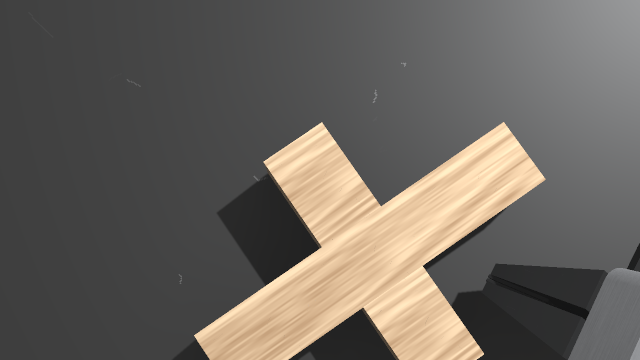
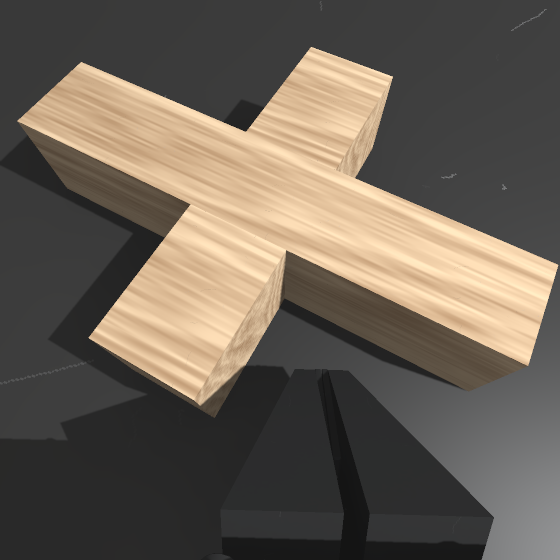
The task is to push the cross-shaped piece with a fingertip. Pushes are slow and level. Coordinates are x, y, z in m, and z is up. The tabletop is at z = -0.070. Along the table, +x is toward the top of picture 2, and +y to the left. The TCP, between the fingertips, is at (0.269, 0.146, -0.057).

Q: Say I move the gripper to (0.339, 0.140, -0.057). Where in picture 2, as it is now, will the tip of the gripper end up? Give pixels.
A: (331, 178)

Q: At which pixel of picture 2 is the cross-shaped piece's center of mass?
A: (266, 219)

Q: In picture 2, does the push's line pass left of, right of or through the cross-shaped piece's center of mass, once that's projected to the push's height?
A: Right of it

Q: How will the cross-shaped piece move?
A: It slides, and turns counterclockwise by about 30° (seen from above).
